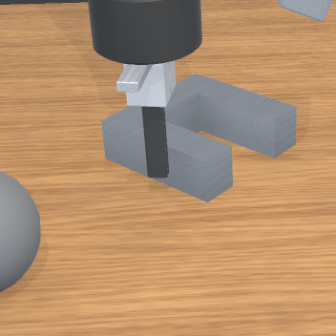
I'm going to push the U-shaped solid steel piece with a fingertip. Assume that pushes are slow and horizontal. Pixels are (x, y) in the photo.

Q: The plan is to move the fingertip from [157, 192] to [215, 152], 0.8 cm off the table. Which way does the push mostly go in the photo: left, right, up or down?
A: right

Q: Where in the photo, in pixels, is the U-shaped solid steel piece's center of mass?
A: [194, 130]

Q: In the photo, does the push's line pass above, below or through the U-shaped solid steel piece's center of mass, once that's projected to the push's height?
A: Below it

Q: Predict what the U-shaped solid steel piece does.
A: It slides, and turns counterclockwise by about 25° (seen from above).
